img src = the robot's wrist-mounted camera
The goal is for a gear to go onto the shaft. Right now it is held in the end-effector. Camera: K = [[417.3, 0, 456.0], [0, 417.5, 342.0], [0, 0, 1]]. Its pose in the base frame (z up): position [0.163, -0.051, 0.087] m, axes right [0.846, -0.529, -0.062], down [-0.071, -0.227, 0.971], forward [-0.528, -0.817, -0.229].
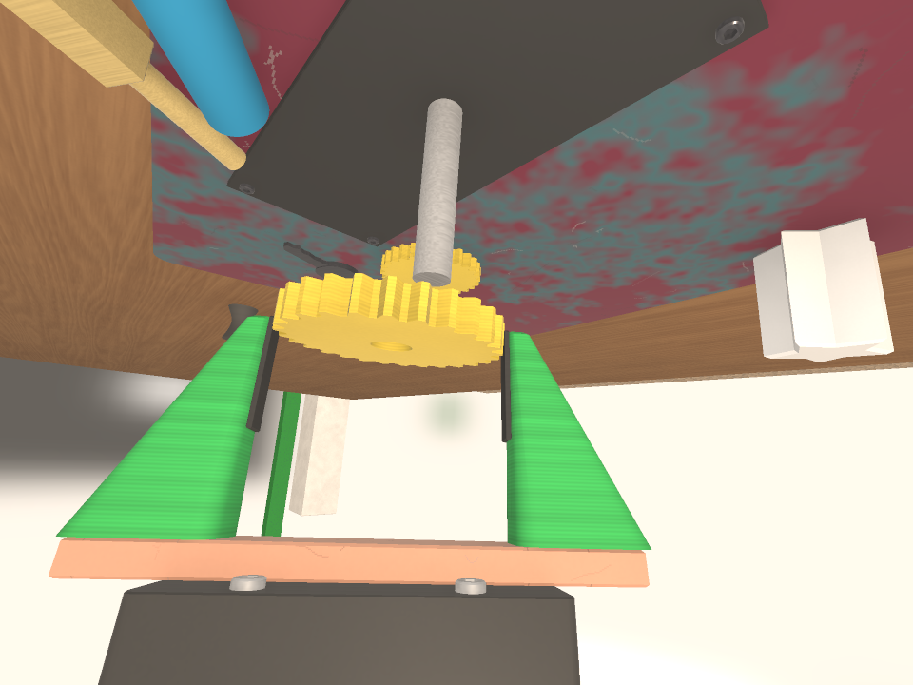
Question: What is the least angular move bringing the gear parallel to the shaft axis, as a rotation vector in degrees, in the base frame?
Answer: [1, 1, 0]
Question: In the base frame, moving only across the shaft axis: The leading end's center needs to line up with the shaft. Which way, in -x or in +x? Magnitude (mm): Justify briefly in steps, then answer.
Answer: Move right ≈ 7.7 mm, along [0.77, -0.64, 0.00]
Move away from the camera ≈ -0.3 mm, along [-0.64, -0.77, 0.00]
x: 7.7 × 0.77 + -0.3 × -0.64 = 6.1 mm
So: +x, 6.1 mm
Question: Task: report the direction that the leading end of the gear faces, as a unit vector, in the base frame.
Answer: [0.02, -0.01, -1.00]
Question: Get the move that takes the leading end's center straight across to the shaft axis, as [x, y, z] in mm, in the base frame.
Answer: [6.2, -4.7, 0.0]
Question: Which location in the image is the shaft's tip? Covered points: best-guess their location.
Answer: [431, 279]
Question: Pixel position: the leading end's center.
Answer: [395, 316]
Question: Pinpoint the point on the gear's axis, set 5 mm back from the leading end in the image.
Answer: [392, 337]
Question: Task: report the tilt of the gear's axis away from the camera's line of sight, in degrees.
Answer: 74°
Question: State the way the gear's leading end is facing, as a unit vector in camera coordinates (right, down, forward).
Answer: [0.09, -0.97, 0.23]
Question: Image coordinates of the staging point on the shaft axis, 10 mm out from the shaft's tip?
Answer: [428, 319]
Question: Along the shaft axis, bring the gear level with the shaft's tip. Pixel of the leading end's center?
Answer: [399, 276]
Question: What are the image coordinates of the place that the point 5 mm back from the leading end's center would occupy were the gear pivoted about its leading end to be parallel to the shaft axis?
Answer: [393, 337]
